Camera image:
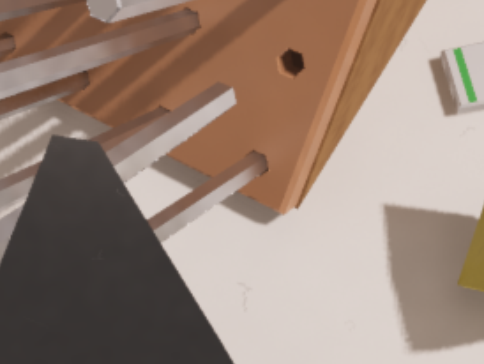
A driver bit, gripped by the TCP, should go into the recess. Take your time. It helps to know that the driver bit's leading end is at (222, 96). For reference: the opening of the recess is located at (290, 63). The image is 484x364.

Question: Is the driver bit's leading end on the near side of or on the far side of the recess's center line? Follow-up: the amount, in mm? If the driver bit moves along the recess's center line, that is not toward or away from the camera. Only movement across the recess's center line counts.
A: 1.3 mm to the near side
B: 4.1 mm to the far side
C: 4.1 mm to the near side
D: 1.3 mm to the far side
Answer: A
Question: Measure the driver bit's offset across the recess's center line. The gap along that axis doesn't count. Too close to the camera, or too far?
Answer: Too close.
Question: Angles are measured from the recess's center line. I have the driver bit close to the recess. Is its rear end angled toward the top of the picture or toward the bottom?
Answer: Bottom
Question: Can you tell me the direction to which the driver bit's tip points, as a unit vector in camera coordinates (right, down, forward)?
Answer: [0.58, -0.37, 0.73]
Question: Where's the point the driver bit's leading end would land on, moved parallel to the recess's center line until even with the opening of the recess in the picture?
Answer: (295, 60)
